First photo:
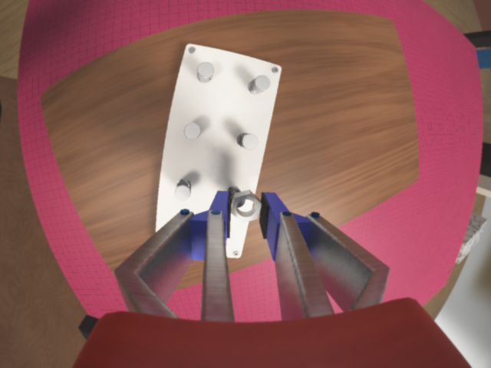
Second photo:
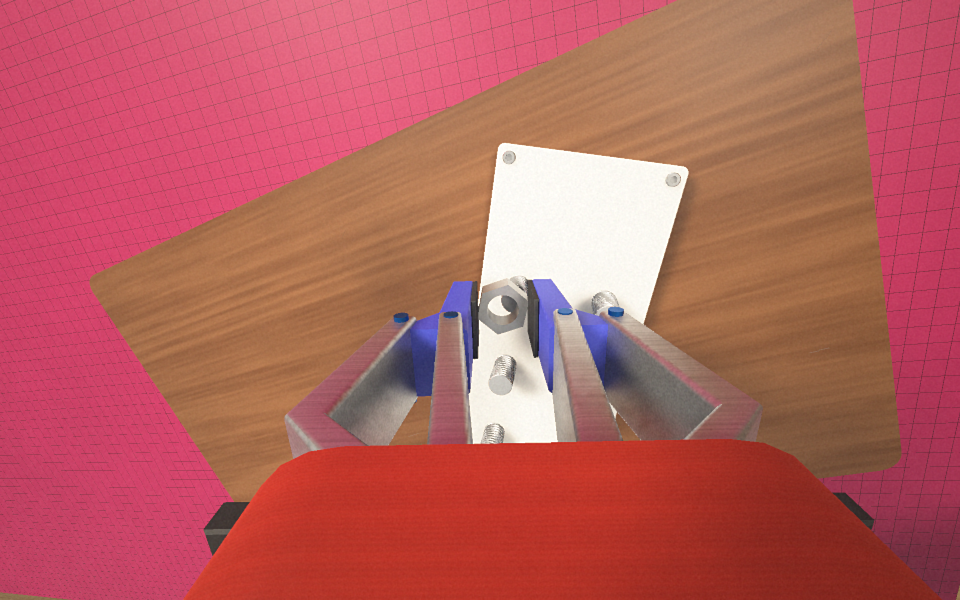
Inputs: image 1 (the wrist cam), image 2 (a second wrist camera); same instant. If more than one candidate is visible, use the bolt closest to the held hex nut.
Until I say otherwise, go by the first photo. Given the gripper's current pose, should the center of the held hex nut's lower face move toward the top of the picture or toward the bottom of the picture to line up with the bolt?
up

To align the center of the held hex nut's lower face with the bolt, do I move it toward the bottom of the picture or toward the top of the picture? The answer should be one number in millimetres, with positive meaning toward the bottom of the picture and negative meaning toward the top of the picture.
-1.1

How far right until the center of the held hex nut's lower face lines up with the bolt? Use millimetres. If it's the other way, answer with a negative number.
-4.6

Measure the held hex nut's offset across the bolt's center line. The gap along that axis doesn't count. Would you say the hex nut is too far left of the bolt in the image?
No

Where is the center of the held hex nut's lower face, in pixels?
(245, 203)

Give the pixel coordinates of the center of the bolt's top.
(238, 200)

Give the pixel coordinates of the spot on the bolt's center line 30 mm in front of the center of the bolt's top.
(247, 216)

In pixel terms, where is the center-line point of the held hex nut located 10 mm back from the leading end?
(246, 208)

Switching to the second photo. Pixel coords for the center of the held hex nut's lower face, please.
(502, 301)

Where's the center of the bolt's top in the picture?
(513, 301)

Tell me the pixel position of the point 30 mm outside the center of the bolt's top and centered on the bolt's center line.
(504, 329)

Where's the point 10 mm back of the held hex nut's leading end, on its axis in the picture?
(502, 310)

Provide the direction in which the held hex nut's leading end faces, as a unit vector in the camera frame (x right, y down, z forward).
[0.02, -0.33, 0.94]

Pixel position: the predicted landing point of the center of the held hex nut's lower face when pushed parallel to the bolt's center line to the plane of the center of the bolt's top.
(503, 299)

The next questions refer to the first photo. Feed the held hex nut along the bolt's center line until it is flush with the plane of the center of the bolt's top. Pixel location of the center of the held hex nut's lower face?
(244, 201)
